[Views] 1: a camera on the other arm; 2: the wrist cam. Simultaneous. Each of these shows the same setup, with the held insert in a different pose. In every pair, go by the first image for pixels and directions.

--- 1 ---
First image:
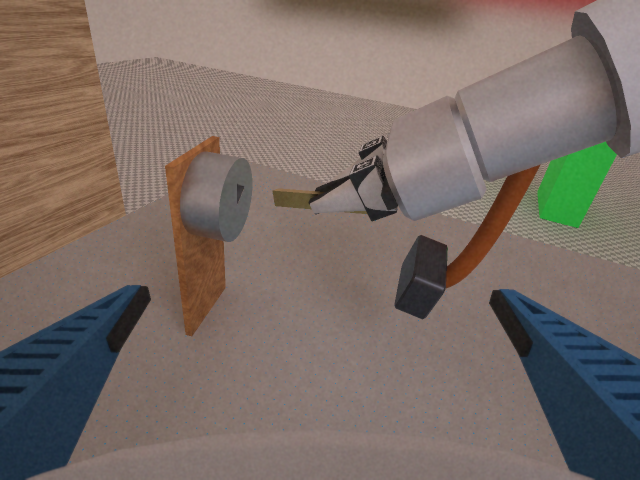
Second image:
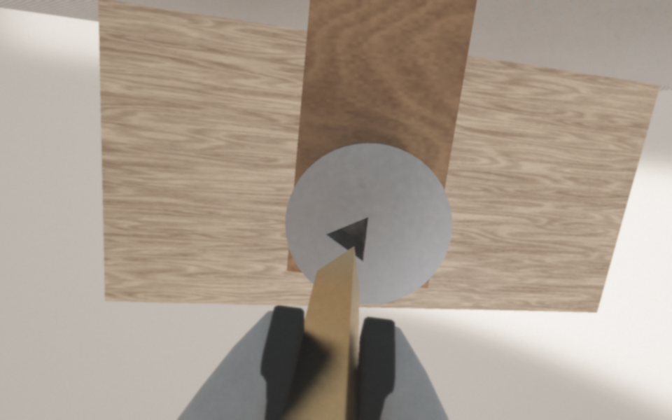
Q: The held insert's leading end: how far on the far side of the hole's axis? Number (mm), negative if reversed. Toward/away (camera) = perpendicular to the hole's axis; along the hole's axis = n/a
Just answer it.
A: +1.1
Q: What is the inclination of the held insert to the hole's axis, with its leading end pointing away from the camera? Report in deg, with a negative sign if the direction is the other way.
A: +2.6
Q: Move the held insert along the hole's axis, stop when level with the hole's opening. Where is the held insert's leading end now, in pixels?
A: [240, 188]

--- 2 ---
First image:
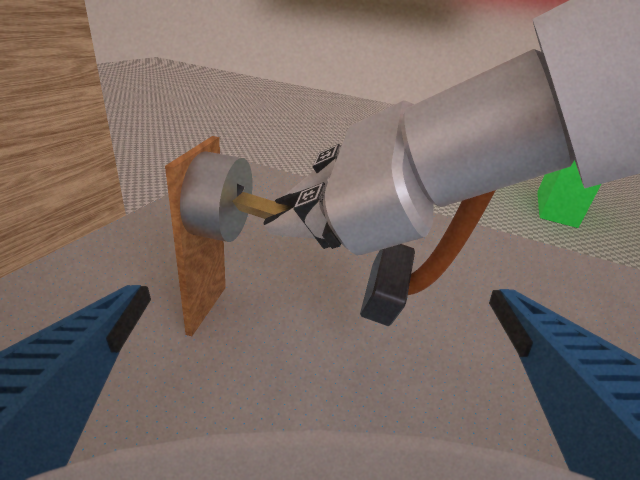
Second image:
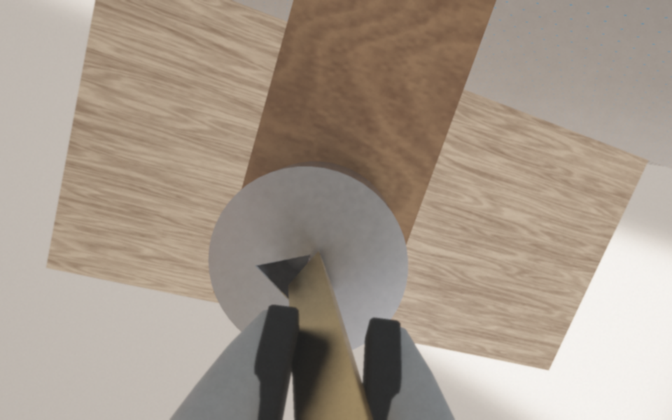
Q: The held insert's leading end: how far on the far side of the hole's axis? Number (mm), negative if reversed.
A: -5.1
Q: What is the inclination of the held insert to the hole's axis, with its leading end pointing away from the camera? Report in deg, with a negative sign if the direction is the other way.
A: +10.1
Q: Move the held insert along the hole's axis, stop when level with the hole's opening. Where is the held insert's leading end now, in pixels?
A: [235, 200]

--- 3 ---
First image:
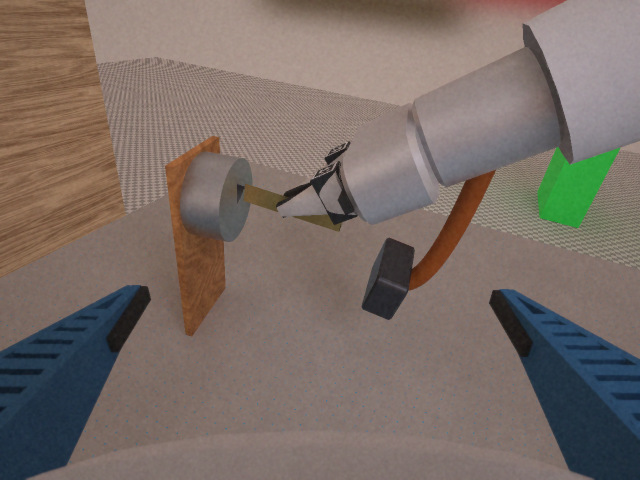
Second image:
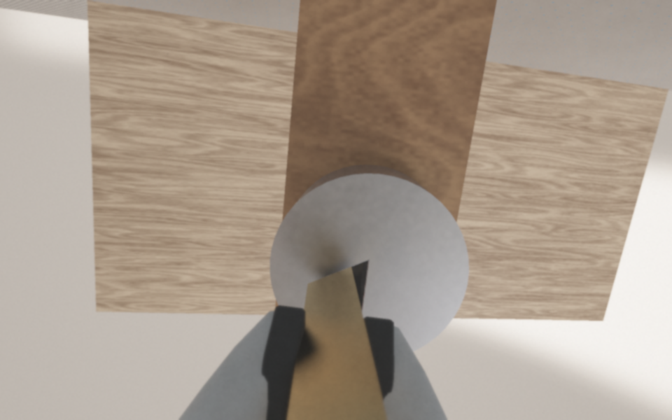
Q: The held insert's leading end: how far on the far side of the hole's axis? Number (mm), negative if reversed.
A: +4.0
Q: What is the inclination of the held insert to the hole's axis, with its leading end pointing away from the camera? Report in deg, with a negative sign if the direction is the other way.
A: +1.1
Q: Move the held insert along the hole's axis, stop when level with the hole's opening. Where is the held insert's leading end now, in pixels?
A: [242, 189]

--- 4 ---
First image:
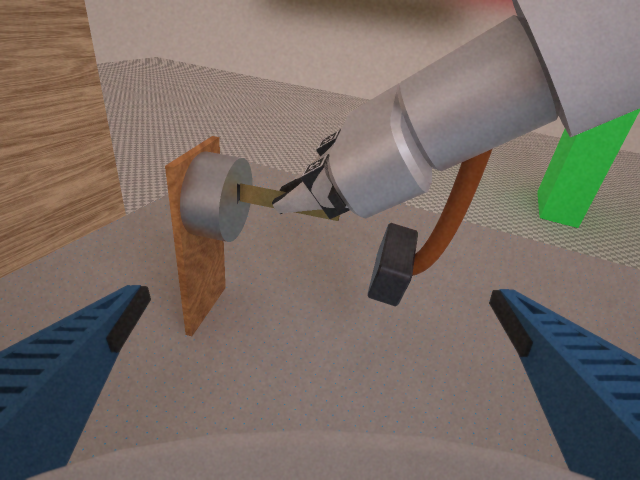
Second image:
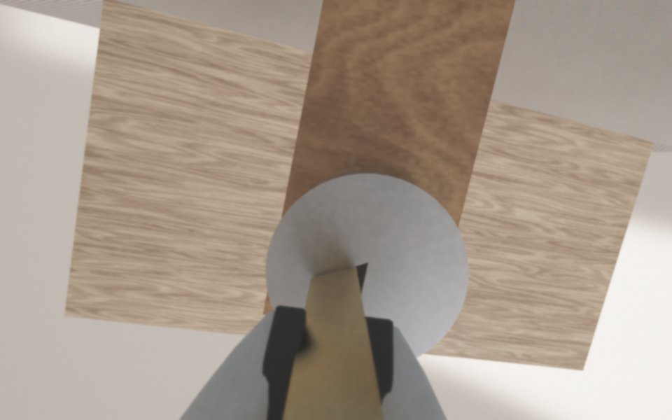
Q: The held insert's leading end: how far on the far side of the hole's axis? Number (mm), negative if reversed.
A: +2.6
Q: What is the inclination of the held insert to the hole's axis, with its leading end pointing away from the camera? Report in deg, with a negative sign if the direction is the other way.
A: +2.6
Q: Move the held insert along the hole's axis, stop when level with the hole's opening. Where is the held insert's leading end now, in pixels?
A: [241, 190]

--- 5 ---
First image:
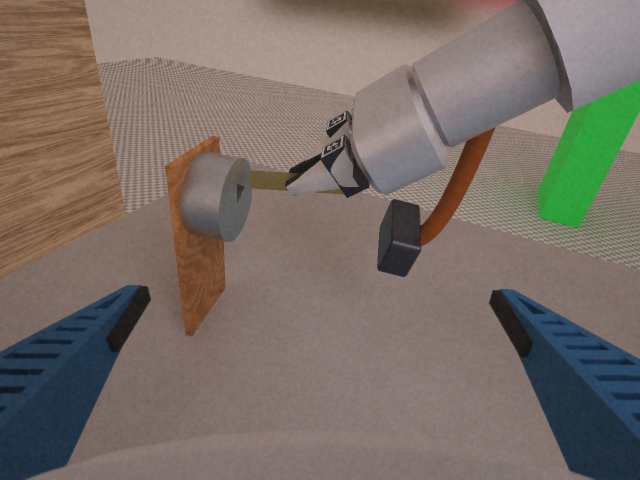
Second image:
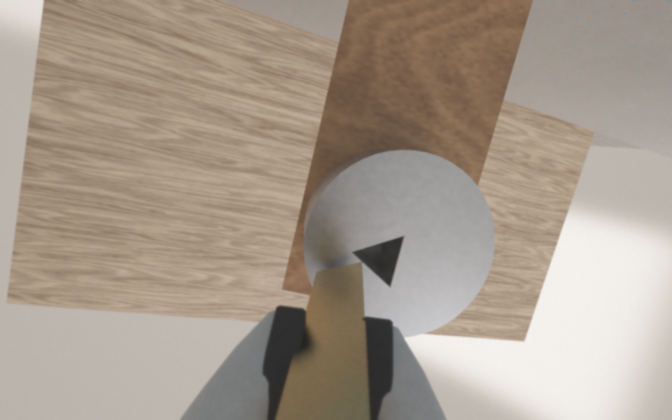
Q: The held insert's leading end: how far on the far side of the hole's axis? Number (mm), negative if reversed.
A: +6.9
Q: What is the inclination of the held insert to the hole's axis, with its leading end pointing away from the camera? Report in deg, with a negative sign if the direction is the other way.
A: -4.8
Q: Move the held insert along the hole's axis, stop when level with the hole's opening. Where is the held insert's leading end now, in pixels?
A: [245, 176]

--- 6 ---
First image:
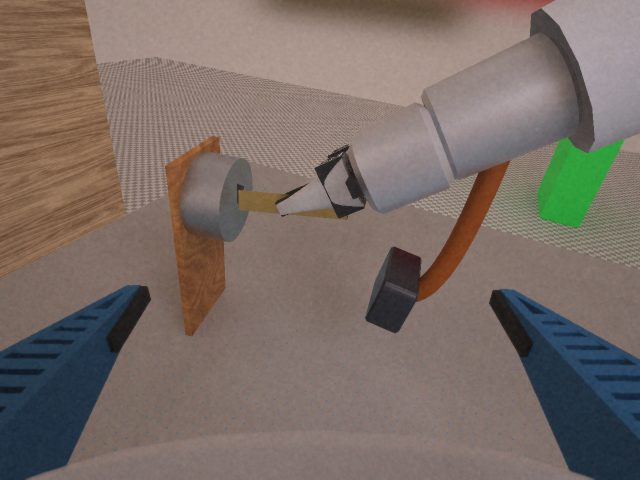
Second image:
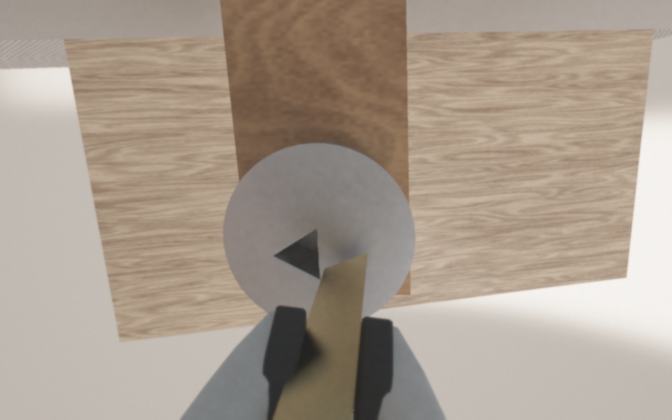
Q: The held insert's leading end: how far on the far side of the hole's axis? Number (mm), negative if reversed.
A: -14.9
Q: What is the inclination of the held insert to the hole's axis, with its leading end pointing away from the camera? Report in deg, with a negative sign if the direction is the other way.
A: -1.8
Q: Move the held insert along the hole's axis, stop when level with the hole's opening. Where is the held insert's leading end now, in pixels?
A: [231, 196]
